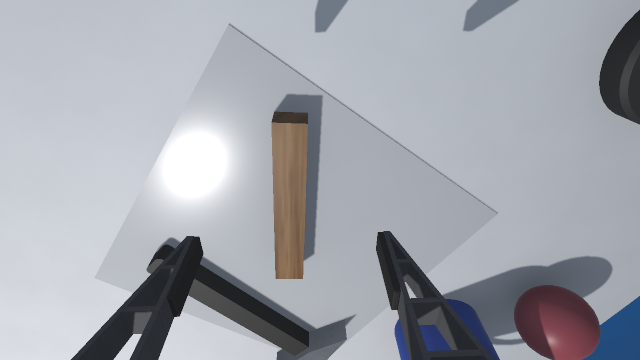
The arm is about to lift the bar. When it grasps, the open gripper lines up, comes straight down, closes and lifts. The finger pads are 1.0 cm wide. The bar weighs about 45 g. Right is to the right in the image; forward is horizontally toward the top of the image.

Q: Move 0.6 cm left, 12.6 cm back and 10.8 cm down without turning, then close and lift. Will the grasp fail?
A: No

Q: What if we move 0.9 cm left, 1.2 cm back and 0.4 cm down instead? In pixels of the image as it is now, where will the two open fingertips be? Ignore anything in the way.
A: (189, 258) and (353, 254)

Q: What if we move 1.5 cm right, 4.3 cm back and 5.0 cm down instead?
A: (259, 242) and (380, 239)
